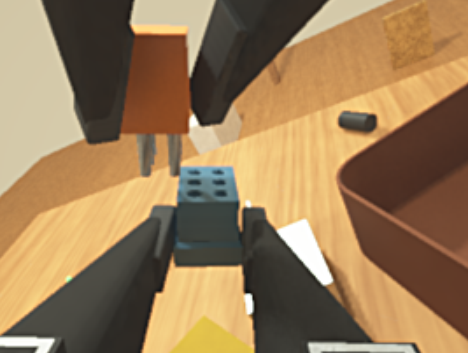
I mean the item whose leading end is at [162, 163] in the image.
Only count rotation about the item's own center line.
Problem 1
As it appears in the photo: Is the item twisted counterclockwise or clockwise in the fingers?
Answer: clockwise
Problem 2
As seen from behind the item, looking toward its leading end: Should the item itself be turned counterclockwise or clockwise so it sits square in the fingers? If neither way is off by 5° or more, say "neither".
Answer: counterclockwise
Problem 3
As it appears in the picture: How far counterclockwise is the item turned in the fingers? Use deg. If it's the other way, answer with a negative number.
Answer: -28
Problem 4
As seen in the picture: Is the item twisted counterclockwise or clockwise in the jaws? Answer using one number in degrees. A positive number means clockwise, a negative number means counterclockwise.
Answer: 28
